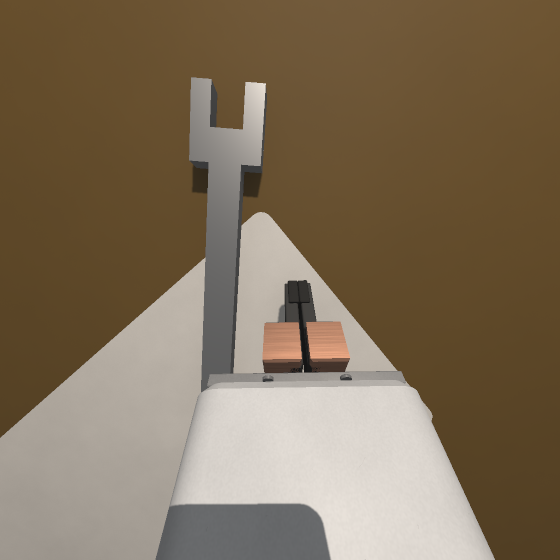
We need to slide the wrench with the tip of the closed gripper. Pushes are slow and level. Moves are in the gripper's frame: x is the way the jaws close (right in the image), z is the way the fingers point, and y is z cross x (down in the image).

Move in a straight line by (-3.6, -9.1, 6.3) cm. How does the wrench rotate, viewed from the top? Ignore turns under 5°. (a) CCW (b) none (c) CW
a

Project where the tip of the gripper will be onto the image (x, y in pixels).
(236, 120)

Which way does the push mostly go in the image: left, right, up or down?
up

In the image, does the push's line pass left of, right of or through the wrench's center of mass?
Right of it

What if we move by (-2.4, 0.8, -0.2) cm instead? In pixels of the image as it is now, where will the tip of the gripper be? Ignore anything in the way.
(262, 304)

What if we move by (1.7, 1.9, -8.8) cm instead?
(346, 466)

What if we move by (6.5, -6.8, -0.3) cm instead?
(442, 192)
